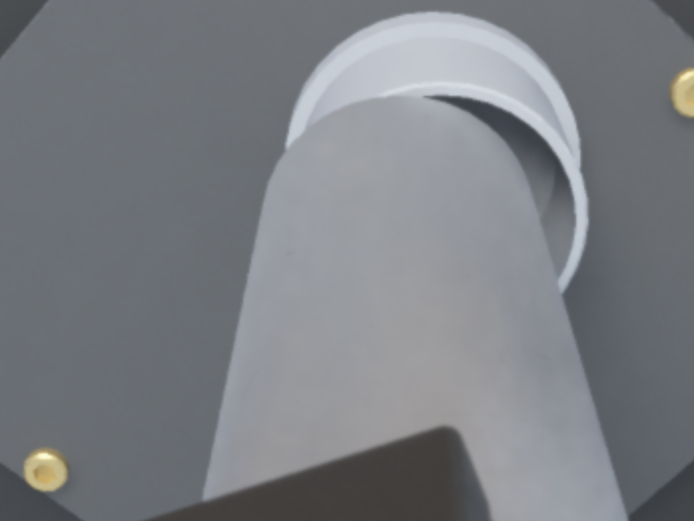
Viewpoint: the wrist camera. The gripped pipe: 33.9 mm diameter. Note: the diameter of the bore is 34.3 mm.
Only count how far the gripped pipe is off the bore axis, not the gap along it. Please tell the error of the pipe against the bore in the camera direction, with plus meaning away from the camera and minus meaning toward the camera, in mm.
-1 mm

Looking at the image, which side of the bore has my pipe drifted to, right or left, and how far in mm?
Left, 5 mm
